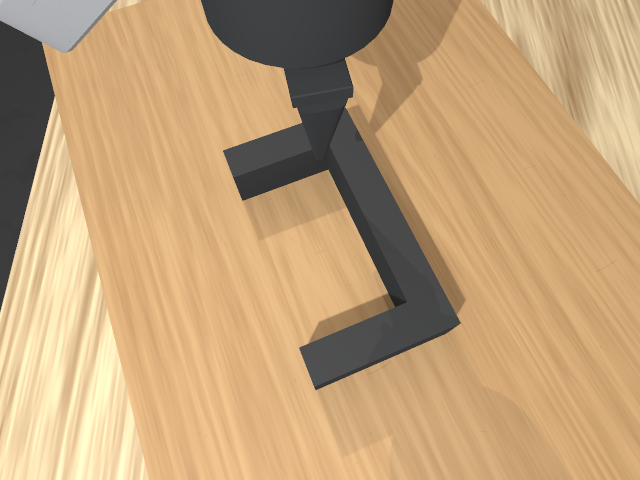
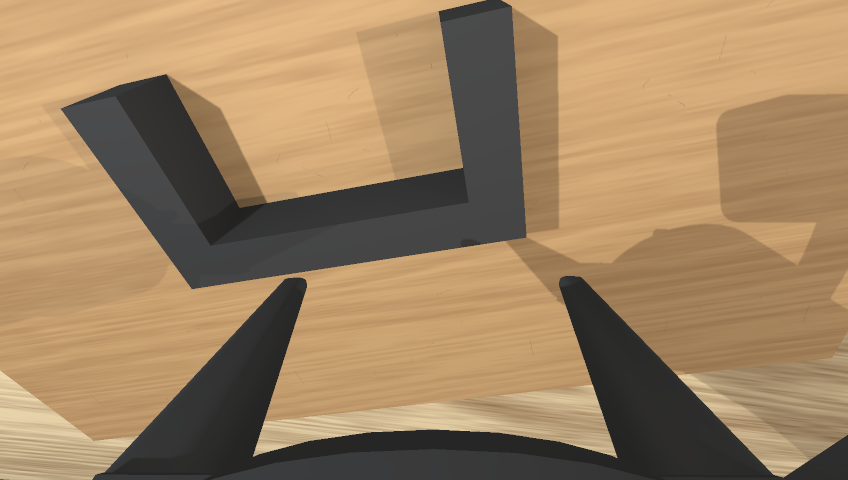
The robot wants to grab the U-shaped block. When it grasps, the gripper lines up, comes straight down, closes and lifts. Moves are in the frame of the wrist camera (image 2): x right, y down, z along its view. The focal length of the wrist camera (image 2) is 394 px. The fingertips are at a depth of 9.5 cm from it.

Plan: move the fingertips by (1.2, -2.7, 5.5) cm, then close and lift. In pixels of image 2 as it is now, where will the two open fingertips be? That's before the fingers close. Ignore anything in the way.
(381, 195) and (541, 194)

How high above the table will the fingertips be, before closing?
3.5 cm

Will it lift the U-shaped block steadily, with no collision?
No.

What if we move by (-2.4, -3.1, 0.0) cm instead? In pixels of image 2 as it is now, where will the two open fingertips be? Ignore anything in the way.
(209, 156) and (460, 153)

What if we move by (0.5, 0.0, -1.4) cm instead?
(311, 290) and (609, 289)
